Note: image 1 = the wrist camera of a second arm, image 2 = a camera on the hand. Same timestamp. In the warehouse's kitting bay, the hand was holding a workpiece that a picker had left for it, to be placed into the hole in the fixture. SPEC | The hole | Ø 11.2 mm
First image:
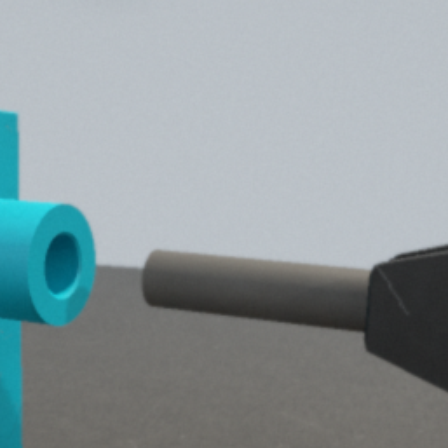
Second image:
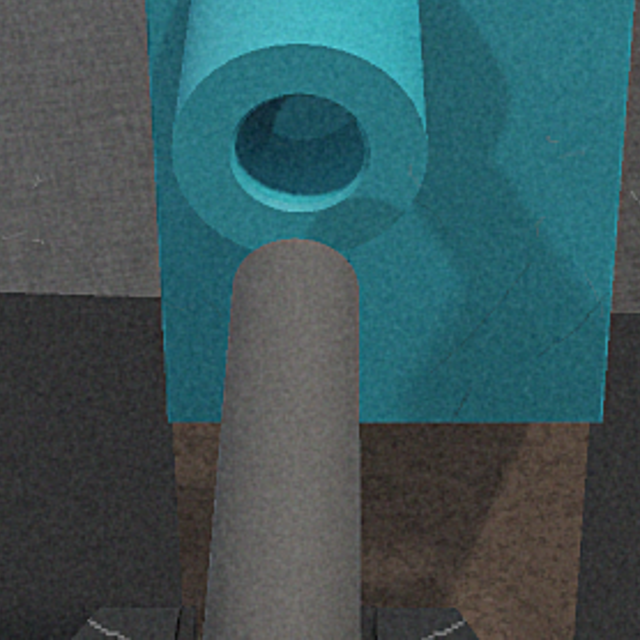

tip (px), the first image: (155, 278)
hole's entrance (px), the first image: (64, 265)
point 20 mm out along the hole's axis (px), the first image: (164, 275)
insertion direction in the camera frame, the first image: [-0.93, -0.13, 0.35]
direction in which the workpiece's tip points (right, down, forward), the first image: [-0.93, -0.13, 0.36]
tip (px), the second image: (295, 290)
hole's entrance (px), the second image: (299, 153)
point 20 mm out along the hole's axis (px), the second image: (294, 298)
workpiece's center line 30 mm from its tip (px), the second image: (284, 575)
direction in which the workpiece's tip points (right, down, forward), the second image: [0.00, -0.48, 0.88]
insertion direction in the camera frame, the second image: [0.00, -0.48, 0.88]
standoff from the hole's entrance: 18.3 mm
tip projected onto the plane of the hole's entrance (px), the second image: (300, 159)
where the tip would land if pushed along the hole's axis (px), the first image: (64, 268)
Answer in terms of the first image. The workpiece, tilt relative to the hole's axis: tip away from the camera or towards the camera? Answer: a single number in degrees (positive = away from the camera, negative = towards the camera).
0
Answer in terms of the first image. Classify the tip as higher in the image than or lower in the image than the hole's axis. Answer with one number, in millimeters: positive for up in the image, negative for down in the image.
-0.5
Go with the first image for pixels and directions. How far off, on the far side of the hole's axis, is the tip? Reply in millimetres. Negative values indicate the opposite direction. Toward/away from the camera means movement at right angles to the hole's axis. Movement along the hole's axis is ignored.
0.2
